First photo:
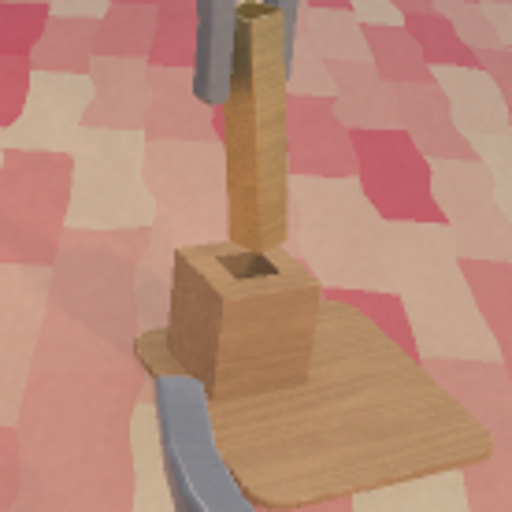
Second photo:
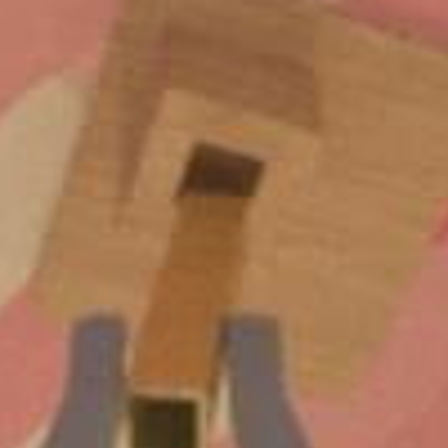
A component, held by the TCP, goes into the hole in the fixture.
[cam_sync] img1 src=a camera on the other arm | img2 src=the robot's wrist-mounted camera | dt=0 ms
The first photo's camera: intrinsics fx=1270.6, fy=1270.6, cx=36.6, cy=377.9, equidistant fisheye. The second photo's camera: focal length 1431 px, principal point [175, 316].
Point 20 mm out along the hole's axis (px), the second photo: [222, 246]
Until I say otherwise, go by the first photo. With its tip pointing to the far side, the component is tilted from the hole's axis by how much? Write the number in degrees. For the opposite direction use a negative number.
4
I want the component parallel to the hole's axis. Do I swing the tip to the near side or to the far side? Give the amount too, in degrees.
4° to the near side
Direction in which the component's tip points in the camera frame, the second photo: [0.13, -0.48, 0.87]
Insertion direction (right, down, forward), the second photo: [0.00, -0.53, 0.85]
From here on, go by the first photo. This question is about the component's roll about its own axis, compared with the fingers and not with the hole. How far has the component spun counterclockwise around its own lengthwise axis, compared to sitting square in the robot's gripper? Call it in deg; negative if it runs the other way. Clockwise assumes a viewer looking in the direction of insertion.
0
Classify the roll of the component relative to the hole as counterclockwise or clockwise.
Counterclockwise
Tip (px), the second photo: [215, 225]
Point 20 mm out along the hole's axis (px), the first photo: [256, 186]
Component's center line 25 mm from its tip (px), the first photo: [255, 140]
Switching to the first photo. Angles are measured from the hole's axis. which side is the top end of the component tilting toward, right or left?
left
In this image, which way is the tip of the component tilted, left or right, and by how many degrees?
Right, 7 degrees
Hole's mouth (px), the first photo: [247, 264]
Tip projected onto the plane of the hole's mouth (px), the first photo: [255, 270]
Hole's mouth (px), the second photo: [219, 183]
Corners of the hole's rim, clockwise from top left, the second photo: [195, 139], [268, 161], [241, 226], [170, 204]
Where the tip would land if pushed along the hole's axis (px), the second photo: [214, 201]
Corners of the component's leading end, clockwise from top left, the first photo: [227, 240], [257, 224], [289, 238], [259, 255]
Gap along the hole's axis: 8.0 mm
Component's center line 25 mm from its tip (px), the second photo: [195, 304]
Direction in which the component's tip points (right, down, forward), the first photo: [0.11, 0.81, 0.58]
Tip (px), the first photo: [258, 239]
